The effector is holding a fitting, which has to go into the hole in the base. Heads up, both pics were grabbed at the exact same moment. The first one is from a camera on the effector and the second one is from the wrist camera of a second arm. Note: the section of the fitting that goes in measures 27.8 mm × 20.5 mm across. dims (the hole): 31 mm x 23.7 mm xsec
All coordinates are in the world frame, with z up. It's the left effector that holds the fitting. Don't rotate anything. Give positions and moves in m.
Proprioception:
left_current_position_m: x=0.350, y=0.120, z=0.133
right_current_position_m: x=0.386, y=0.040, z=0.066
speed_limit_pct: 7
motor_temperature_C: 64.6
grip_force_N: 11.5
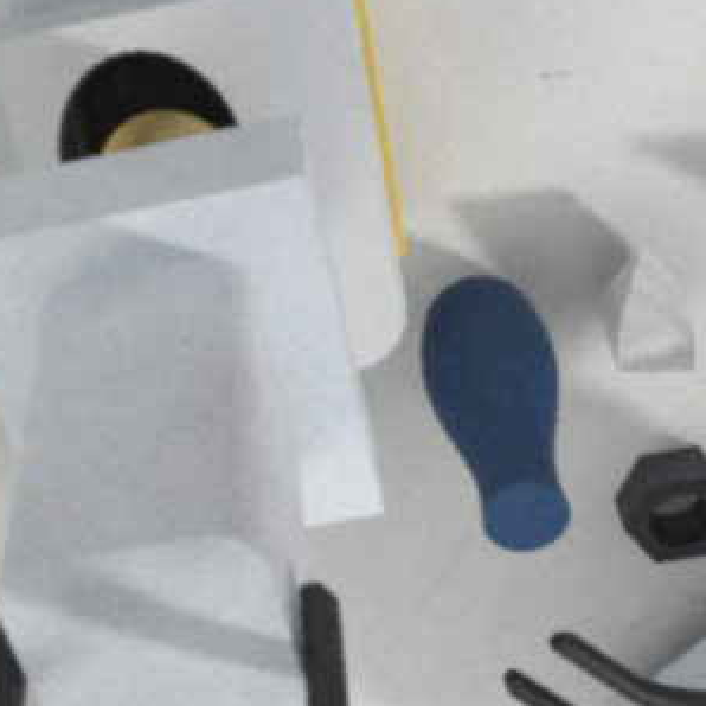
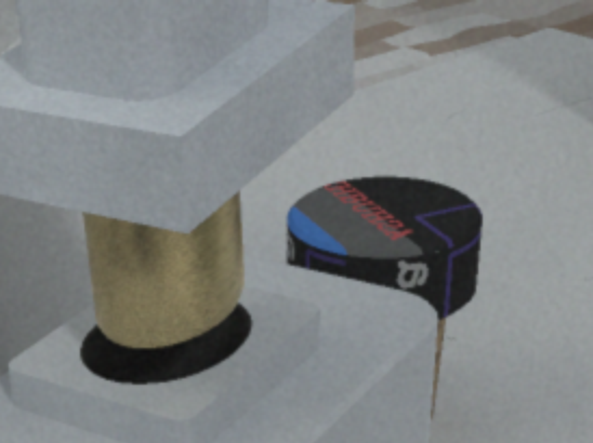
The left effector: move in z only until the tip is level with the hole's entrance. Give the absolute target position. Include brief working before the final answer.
Now at x=0.350, y=0.120, z=0.133
Move by x=0.000, y=0.000, z=-0.007
x: 0.350 + 0.000 = 0.350
y: 0.120 + 0.000 = 0.120
z: 0.133 - 0.007 = 0.126
Answer: x=0.350, y=0.120, z=0.126
